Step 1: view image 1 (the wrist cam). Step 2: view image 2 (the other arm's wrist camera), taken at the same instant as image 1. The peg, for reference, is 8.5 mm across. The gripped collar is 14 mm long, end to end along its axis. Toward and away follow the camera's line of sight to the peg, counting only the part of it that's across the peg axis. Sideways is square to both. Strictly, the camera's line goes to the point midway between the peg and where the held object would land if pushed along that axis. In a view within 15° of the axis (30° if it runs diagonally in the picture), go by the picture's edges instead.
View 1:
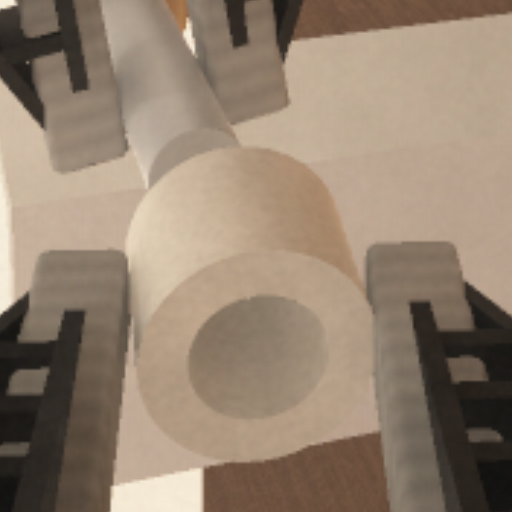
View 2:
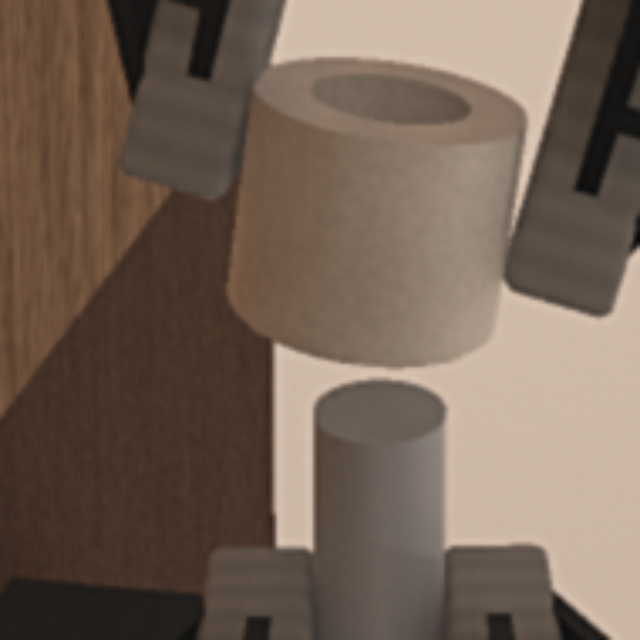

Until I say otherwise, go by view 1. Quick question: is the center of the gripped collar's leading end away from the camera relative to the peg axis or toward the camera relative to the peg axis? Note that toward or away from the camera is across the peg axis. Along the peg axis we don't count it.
Away
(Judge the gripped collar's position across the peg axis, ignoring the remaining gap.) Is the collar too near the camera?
No
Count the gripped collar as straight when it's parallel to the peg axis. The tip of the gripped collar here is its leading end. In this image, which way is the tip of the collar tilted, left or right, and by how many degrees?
Right, 7.3 degrees
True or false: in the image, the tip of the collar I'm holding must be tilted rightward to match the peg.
False
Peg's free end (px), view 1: (198, 175)
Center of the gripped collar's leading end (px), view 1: (234, 241)
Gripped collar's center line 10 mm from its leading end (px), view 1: (250, 320)
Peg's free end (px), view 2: (379, 410)
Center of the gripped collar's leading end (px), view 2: (361, 307)
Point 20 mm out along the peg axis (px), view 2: (381, 107)
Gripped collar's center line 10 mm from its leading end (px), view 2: (382, 160)
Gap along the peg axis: 5.5 mm
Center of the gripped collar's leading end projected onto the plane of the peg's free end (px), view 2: (361, 386)
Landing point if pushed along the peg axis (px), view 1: (218, 206)
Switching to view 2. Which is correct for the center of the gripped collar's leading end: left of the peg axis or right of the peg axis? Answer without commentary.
Left
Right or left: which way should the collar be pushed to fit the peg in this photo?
It should be pushed to the right.
